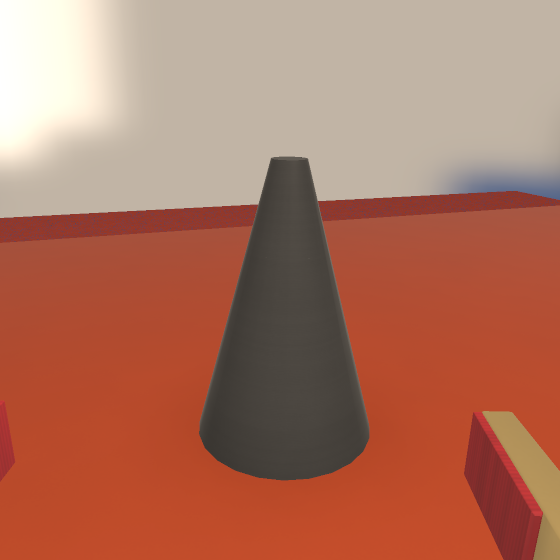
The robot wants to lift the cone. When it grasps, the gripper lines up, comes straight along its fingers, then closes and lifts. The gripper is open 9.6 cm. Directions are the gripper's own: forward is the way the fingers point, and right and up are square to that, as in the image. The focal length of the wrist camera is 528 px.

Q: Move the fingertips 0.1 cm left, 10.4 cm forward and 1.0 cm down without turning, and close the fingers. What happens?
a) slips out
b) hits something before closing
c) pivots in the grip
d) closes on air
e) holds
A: e
